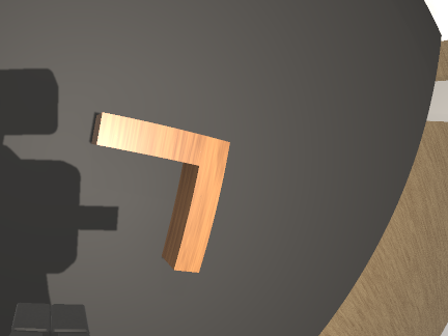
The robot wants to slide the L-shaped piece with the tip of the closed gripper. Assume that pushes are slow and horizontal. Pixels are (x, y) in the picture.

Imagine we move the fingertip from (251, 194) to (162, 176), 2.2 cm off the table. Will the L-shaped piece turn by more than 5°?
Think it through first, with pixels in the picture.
In the picture, it goes mostly left.
The center of mass is at (176, 176).
The push's line passes through the center of mass.
Pushing left, through the center of mass, slides it with almost no turn.
Answer: No
